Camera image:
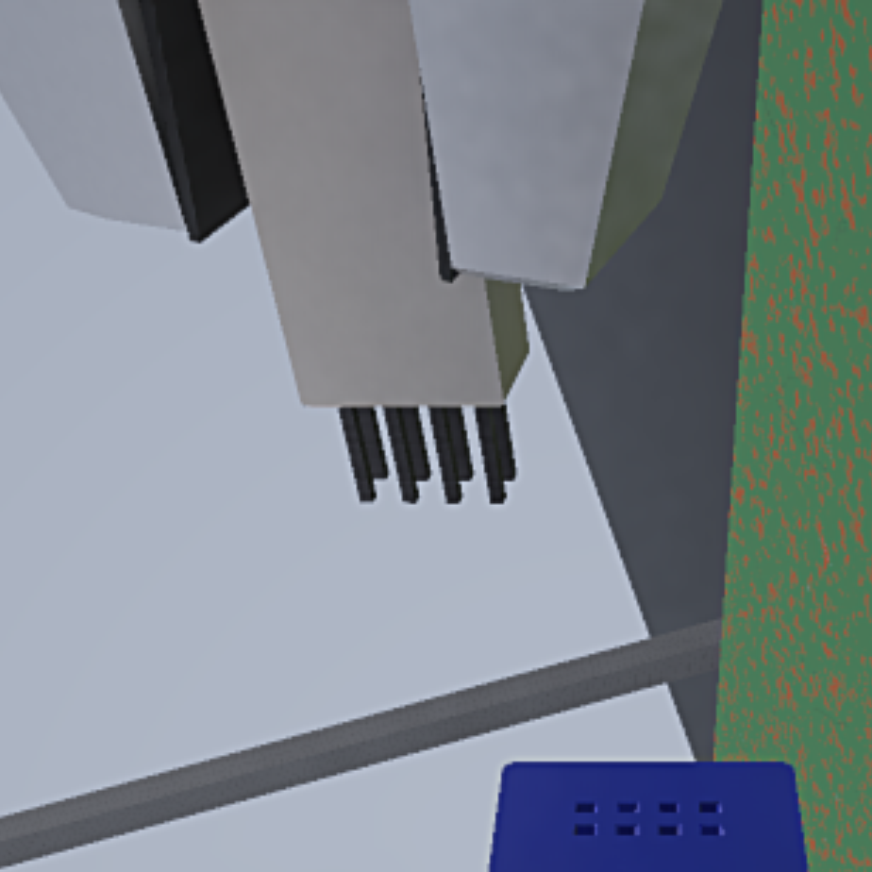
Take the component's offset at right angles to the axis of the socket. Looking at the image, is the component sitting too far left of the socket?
Yes
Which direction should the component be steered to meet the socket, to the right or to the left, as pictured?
It should be steered to the right.
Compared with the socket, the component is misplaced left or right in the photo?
Left
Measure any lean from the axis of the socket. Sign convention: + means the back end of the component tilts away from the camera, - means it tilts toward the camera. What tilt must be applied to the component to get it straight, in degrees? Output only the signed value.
+7
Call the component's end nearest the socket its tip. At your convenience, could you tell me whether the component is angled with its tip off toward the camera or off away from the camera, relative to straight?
Away
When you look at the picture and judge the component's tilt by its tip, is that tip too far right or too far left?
The tip is too far right.
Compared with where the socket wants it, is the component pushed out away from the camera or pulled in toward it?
Pushed out
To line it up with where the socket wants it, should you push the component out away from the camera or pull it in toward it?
Pull in
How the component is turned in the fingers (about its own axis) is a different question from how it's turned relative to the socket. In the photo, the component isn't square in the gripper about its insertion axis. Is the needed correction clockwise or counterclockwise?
Clockwise
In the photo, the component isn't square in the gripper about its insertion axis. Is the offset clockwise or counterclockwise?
Counterclockwise
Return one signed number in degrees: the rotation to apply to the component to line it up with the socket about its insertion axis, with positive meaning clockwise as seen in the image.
-10
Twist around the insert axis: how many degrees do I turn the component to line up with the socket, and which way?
10°, counterclockwise
